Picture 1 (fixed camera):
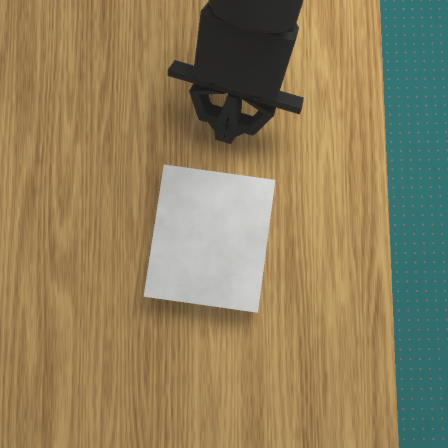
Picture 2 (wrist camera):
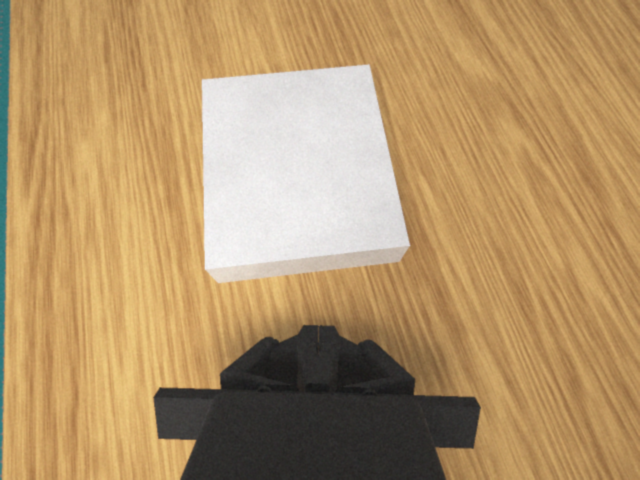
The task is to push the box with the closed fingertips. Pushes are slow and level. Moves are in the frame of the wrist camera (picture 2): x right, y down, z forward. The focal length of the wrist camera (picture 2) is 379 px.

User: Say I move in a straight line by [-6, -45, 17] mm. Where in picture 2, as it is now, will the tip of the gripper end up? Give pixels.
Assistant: [305, 243]

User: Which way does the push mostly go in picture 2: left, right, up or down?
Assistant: up

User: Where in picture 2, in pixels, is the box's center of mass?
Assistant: [297, 168]

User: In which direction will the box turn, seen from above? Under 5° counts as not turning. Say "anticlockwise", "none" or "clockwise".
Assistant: none
